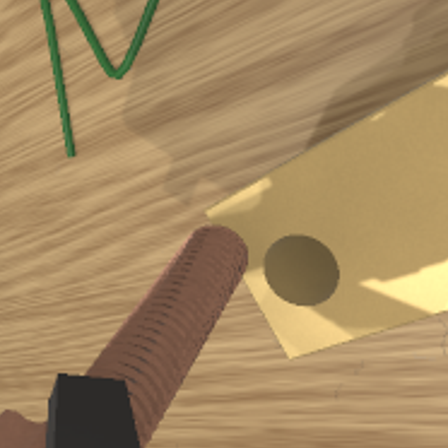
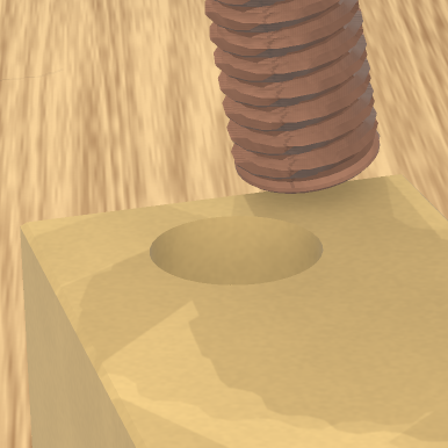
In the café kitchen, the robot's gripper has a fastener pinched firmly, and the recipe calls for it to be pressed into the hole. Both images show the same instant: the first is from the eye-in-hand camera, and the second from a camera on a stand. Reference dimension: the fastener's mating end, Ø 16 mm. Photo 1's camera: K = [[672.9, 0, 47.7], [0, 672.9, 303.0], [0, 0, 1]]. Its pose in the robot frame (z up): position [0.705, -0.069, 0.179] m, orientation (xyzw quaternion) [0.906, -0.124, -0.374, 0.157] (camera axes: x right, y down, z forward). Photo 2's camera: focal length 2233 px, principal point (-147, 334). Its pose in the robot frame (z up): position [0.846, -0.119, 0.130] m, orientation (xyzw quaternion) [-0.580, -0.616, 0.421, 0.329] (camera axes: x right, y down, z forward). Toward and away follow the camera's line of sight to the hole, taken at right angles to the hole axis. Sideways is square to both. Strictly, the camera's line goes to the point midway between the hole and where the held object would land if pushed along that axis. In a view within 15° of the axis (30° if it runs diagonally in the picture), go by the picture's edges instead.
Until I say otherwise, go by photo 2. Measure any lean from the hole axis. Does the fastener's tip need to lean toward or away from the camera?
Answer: It needs to lean toward the camera.

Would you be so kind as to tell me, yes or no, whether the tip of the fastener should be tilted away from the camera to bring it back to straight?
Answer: No

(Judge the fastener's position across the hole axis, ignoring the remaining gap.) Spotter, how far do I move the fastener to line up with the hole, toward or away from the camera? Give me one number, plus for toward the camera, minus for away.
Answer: +17.8 mm

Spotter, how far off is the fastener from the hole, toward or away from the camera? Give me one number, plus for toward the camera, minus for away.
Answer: -17.8 mm

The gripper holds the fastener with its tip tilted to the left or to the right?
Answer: The tip is tilted to the right.

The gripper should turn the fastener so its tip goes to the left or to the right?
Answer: So the tip goes to the left.
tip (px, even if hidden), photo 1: (216, 253)
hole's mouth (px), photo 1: (299, 271)
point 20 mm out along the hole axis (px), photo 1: (262, 304)
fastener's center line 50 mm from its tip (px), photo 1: (139, 371)
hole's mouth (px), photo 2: (235, 249)
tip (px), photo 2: (307, 157)
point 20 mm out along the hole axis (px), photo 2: (233, 61)
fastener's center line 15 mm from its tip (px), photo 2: (287, 34)
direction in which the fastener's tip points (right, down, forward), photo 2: [0.25, 0.81, 0.53]
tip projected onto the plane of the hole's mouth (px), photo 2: (307, 182)
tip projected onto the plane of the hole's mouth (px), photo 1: (222, 249)

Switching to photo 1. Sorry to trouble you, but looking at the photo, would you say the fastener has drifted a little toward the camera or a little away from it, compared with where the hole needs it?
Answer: away

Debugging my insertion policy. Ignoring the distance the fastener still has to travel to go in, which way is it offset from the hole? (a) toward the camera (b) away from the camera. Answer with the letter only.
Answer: b
